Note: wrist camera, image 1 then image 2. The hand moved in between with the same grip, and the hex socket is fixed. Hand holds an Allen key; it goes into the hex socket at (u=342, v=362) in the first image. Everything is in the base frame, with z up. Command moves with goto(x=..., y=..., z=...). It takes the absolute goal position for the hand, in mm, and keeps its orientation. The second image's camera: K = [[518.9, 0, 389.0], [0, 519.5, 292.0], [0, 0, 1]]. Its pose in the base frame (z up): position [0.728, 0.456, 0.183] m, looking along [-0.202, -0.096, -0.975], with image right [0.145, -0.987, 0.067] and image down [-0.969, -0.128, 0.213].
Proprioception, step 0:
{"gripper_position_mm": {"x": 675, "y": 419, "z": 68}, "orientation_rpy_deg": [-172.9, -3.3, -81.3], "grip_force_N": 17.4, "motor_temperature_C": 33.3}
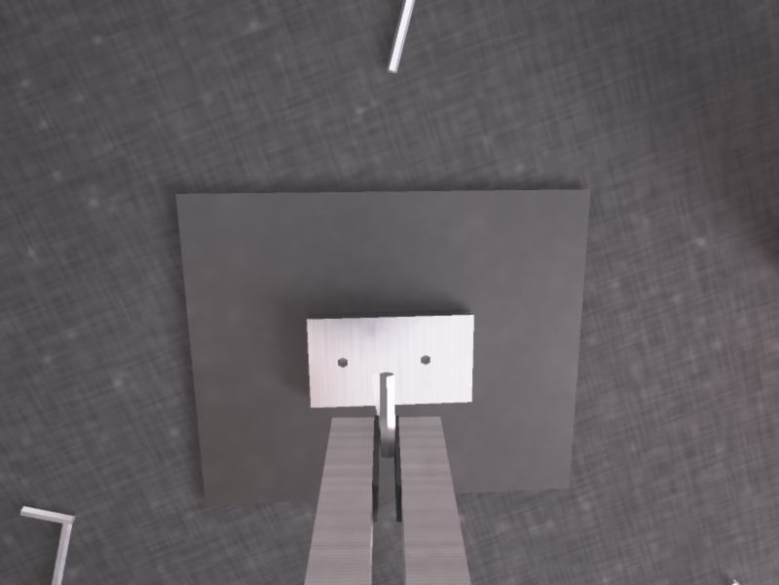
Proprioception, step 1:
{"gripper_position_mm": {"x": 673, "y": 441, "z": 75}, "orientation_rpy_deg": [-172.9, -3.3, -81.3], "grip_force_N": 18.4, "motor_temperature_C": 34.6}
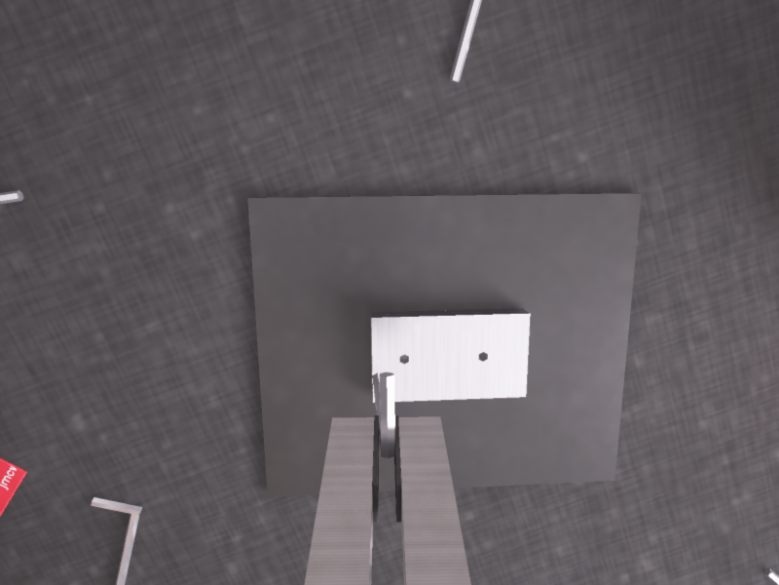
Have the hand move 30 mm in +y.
goto(x=673, y=471, z=75)
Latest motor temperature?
34.6 C
